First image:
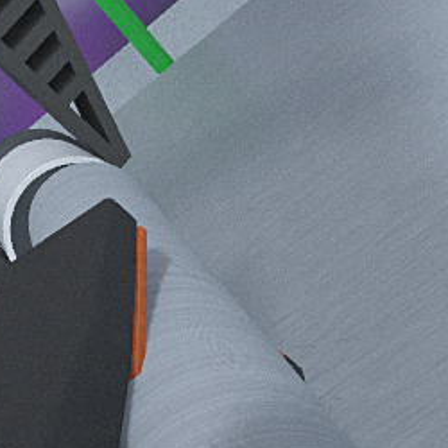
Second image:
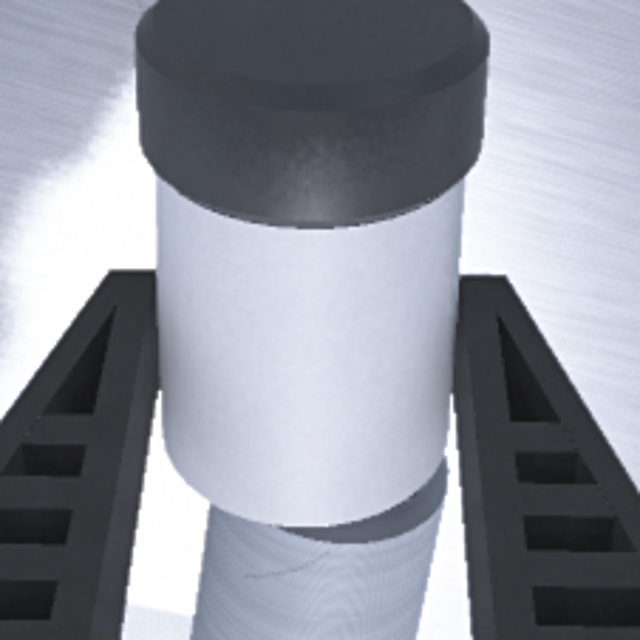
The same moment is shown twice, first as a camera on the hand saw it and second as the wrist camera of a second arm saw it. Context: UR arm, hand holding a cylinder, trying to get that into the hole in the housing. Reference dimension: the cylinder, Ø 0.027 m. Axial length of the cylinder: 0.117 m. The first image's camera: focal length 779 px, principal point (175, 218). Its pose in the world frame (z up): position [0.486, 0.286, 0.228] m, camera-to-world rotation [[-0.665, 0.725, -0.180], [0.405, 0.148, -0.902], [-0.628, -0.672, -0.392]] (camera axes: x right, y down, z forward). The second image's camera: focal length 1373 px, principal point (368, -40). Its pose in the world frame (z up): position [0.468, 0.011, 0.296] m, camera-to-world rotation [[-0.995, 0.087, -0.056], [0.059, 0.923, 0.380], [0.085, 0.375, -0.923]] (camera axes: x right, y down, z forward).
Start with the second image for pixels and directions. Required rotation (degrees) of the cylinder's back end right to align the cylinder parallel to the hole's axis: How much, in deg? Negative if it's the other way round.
7

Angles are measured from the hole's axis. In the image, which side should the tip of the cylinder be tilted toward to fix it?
Left
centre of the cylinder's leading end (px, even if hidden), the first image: (89, 218)
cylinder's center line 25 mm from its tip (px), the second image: (307, 611)
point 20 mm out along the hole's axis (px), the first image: (97, 249)
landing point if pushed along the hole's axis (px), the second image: (336, 423)
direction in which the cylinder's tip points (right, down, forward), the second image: [0.15, -0.93, -0.33]
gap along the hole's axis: 3 mm
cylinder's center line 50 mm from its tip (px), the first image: (131, 303)
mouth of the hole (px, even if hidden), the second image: (305, 423)
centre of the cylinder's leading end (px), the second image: (336, 442)
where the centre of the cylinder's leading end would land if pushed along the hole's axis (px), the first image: (86, 216)
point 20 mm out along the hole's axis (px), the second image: (303, 559)

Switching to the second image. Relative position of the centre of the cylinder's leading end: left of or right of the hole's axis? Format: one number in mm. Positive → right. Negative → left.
3

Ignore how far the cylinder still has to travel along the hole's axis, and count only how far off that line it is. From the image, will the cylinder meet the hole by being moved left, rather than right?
Yes
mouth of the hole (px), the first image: (76, 228)
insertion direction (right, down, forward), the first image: [-0.33, -0.20, 0.92]
